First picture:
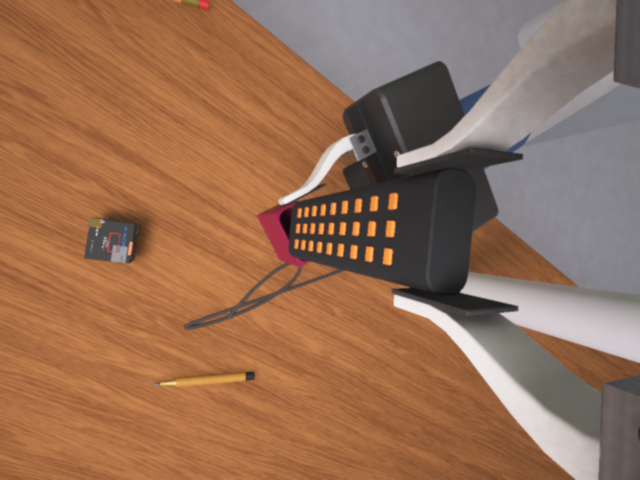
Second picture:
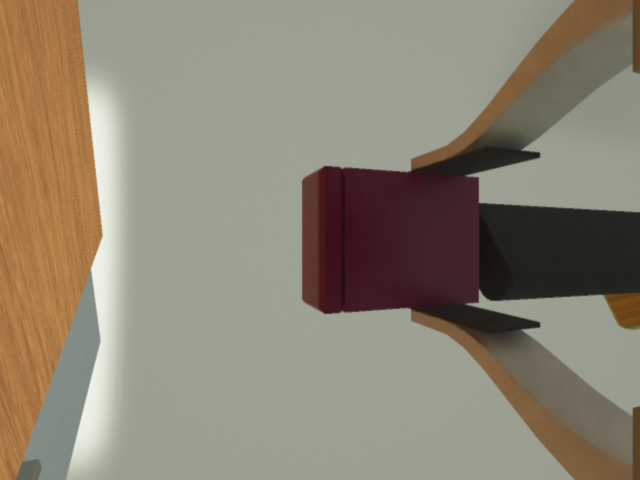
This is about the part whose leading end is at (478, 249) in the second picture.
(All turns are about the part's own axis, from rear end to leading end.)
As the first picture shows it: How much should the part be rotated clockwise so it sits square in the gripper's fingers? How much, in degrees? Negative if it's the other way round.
-5
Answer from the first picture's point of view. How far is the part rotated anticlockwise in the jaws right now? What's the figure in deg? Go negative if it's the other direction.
-5
